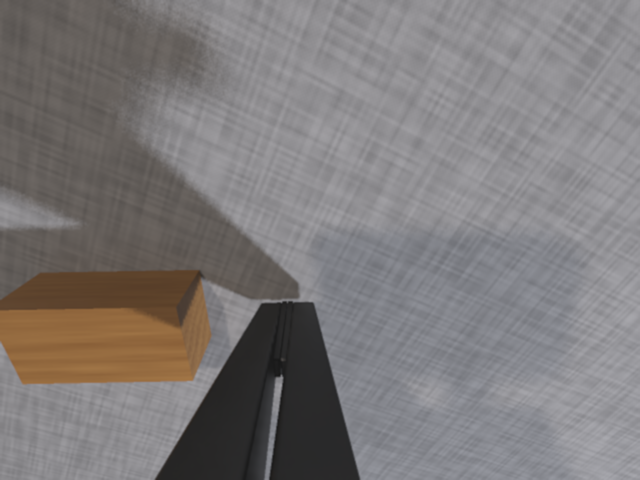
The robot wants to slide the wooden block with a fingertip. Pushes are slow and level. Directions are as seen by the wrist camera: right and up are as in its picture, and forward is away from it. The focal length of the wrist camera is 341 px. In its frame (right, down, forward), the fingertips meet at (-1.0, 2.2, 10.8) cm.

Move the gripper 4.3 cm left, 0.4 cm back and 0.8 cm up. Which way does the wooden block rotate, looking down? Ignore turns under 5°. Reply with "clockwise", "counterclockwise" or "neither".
counterclockwise

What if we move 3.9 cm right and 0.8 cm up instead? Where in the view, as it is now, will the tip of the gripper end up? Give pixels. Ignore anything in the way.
(412, 281)

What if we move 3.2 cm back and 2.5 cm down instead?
(274, 448)

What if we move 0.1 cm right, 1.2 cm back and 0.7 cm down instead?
(288, 343)
